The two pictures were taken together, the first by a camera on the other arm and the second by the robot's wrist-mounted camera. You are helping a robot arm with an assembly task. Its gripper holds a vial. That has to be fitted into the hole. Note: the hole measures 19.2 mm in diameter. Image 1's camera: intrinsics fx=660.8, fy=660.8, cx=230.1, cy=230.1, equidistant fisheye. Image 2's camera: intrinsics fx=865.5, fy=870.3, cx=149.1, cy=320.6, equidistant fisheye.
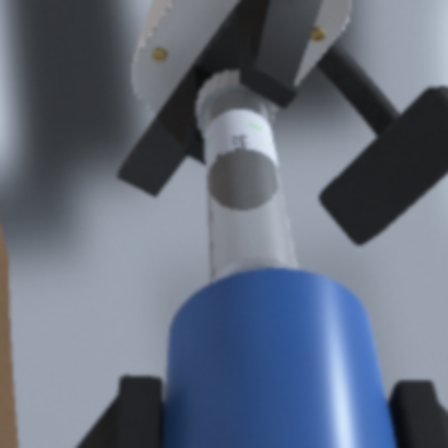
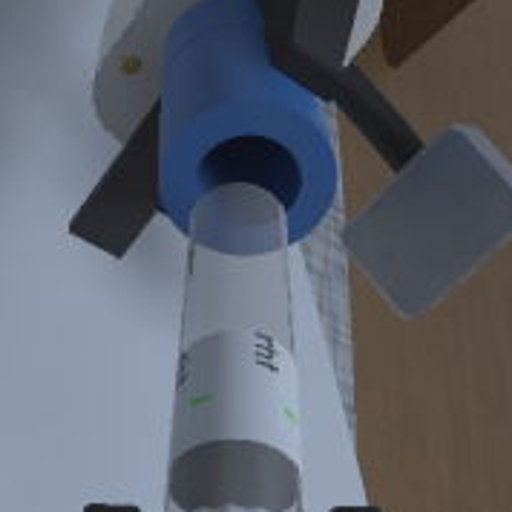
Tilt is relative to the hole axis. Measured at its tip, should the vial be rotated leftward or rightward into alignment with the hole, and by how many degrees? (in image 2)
Leftward, 3°
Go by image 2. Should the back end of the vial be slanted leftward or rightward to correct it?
It should be slanted rightward.
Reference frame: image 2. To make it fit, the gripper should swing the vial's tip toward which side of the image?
Left
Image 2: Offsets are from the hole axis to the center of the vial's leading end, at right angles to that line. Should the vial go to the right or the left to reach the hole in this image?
The right
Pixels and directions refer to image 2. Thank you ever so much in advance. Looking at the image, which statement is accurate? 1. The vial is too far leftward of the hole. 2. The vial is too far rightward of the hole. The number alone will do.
1
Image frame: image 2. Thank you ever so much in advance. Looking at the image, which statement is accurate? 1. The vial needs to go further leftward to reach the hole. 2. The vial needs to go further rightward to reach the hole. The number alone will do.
2
